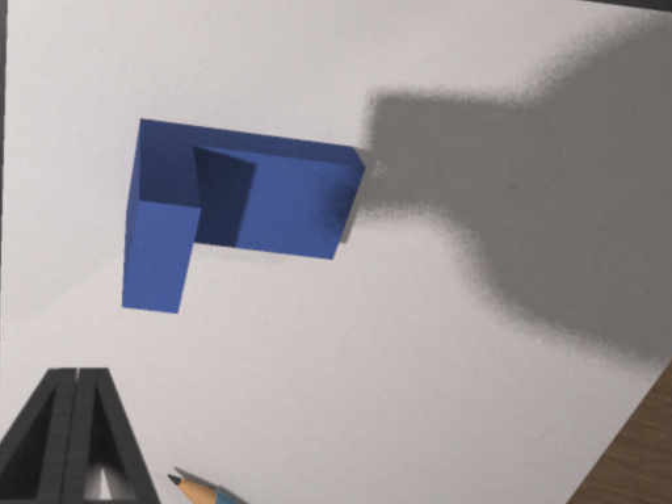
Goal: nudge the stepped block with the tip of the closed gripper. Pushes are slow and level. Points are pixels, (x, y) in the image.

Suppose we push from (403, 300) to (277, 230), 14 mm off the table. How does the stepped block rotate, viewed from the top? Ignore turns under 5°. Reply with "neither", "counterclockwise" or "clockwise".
neither
